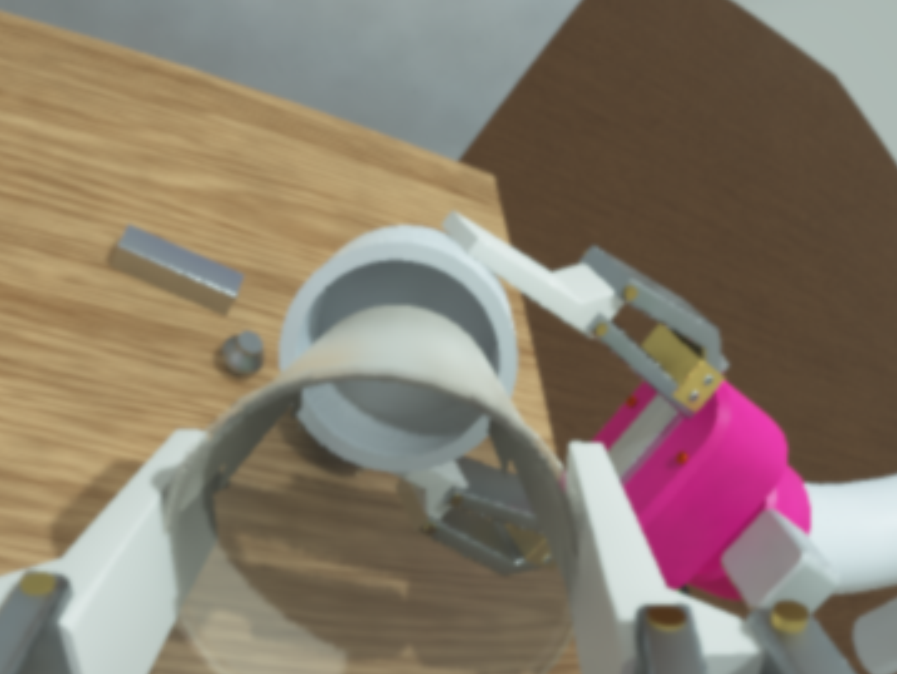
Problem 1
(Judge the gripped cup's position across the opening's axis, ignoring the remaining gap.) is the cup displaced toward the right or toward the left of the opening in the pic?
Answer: toward the right

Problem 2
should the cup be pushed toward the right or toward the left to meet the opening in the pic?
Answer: toward the left

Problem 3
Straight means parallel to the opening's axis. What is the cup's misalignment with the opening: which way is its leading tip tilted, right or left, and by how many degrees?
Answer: Left, 2.0 degrees

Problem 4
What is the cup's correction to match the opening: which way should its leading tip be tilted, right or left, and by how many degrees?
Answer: Right, 2.0 degrees

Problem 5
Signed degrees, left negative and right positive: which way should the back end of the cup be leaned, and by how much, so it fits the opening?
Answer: -2.0°

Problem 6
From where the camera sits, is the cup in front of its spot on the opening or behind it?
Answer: behind
